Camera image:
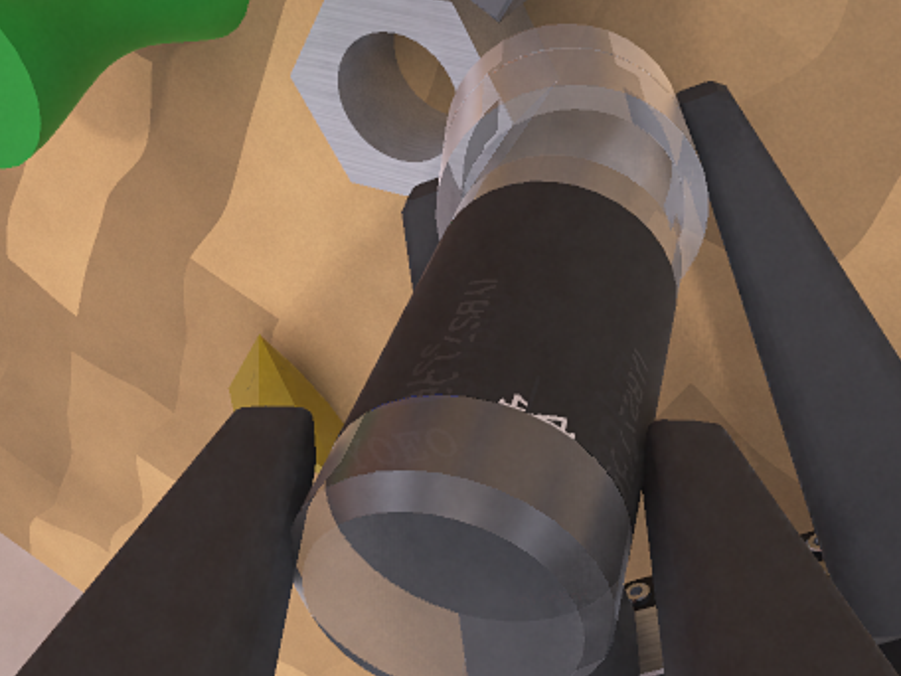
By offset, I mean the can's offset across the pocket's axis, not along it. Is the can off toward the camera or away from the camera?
toward the camera
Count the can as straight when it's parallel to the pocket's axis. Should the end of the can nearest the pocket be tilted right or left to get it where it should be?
left
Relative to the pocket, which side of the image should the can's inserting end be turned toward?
Left
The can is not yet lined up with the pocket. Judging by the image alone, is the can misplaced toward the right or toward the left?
Toward the left
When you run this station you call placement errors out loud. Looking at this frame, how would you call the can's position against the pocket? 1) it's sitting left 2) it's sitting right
1
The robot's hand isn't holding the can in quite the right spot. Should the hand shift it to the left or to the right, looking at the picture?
It should shift it to the right.
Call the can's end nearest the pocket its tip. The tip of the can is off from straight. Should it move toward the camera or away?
away
